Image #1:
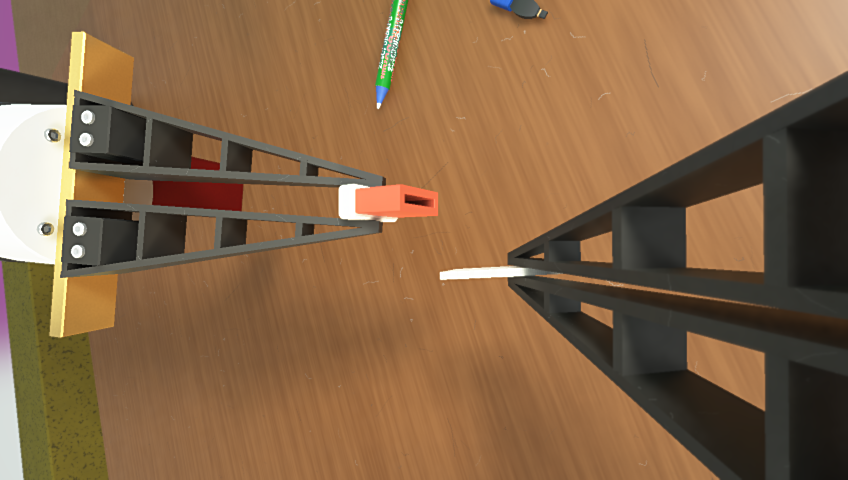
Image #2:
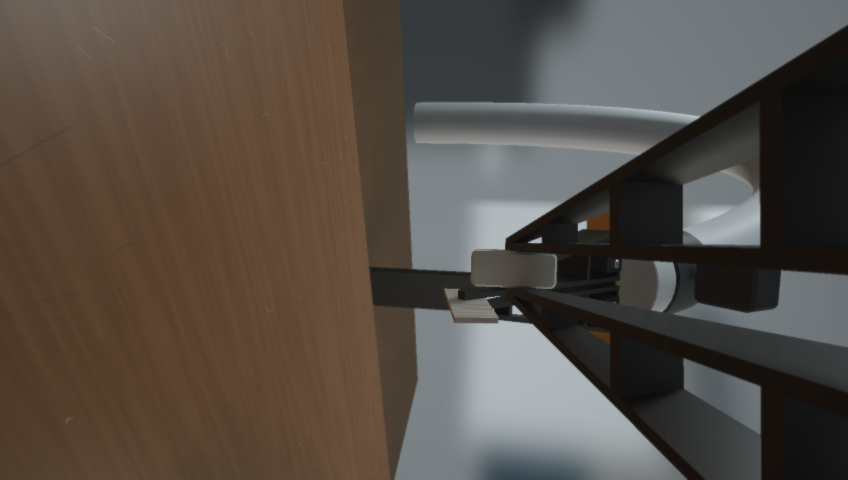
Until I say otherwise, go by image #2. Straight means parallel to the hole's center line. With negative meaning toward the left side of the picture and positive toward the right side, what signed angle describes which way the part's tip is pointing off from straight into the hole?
+10°
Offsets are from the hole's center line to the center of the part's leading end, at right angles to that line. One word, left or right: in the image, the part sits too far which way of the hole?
left
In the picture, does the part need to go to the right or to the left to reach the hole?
It needs to go to the right.
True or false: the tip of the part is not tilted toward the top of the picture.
True
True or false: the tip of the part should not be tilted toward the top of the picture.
False
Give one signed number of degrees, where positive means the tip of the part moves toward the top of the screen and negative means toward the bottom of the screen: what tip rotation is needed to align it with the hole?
4
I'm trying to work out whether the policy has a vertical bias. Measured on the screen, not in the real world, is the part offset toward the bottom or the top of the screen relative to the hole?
Bottom
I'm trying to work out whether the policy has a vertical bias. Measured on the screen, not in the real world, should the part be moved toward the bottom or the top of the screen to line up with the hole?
Top
